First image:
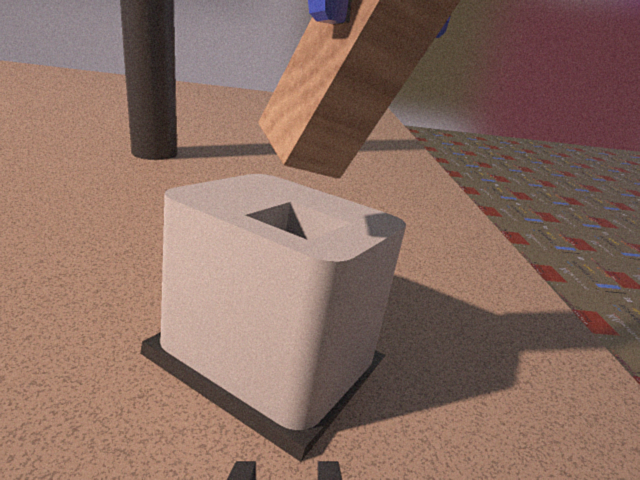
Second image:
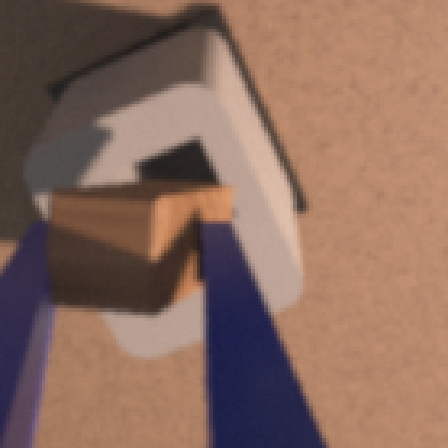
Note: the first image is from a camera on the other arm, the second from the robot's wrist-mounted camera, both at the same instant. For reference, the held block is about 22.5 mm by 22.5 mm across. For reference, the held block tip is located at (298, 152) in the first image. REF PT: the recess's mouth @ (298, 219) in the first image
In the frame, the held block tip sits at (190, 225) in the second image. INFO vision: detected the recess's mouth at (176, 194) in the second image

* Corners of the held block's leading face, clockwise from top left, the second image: (155, 183), (230, 188), (225, 267), (151, 260)
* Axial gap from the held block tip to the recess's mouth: 24 mm
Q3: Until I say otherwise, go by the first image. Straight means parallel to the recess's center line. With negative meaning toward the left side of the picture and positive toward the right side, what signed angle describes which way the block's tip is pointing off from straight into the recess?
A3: -21°
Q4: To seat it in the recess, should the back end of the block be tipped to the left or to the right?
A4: left
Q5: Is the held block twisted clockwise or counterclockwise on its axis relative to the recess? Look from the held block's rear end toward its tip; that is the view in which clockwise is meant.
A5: Clockwise
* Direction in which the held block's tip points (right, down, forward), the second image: [0.22, -0.04, 0.97]
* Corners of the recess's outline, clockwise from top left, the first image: (244, 215), (290, 201), (350, 222), (309, 240)
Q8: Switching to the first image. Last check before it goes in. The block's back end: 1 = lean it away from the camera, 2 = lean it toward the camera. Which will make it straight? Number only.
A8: 1
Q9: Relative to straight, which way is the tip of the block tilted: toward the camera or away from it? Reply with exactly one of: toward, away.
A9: away
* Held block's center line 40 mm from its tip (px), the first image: (367, 36)
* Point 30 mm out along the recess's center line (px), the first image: (311, 133)
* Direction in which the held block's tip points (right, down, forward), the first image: [-0.50, 0.71, 0.49]
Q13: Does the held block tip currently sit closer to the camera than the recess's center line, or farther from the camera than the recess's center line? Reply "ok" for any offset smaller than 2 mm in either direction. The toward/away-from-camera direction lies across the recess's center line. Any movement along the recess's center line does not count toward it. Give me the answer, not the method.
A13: Closer
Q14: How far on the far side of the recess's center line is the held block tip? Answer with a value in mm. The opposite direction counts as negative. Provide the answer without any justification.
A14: -4
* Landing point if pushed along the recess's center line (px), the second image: (194, 188)
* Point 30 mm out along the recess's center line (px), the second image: (168, 241)
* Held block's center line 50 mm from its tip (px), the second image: (131, 243)
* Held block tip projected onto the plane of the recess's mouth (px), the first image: (288, 221)
